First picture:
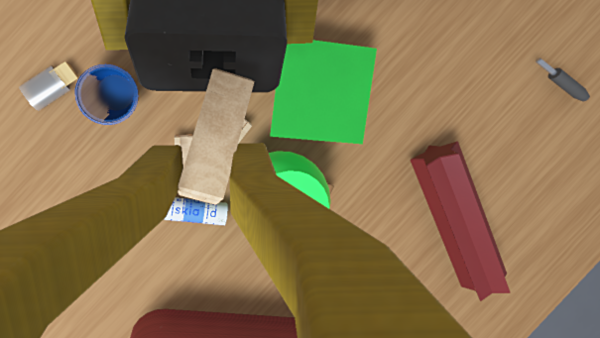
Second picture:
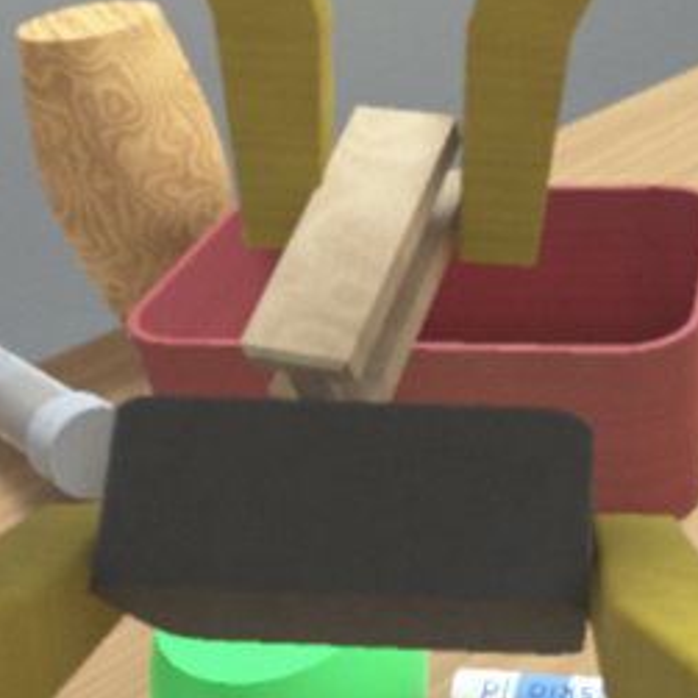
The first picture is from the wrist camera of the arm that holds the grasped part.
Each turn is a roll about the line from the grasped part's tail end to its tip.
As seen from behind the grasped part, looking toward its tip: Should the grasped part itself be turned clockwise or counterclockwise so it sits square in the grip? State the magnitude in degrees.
counterclockwise, 12 degrees
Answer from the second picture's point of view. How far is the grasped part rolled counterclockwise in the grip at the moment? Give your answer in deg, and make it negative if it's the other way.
12
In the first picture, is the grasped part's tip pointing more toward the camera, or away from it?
away
